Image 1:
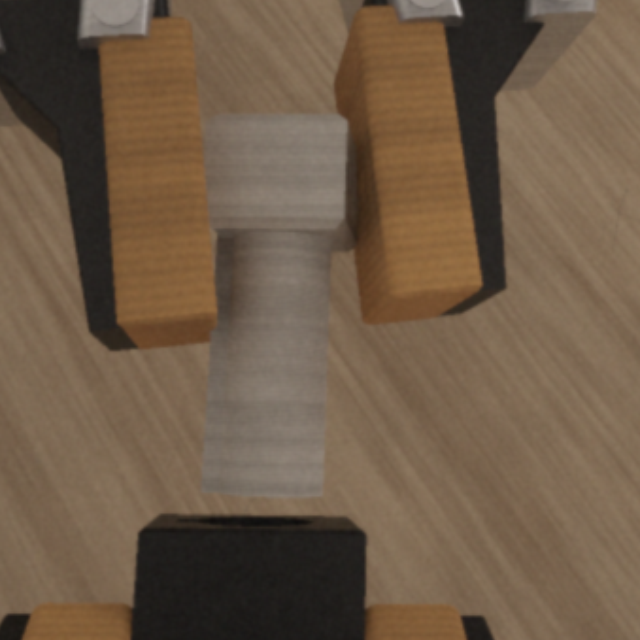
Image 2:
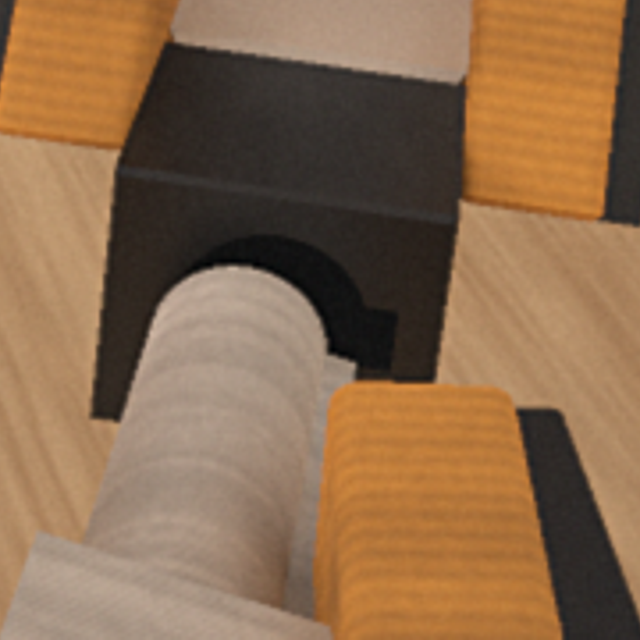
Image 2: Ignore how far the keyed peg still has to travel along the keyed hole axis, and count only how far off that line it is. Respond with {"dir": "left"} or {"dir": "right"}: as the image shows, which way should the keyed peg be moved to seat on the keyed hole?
{"dir": "right"}
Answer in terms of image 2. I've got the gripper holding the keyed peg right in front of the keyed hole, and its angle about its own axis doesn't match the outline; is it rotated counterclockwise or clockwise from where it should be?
It's rotated 11° clockwise from where it should be.
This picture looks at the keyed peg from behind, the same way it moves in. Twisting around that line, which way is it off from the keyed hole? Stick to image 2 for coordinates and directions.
Clockwise.
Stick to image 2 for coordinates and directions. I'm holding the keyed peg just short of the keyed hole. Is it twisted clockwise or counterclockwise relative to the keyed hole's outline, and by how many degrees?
Clockwise, 11 degrees.
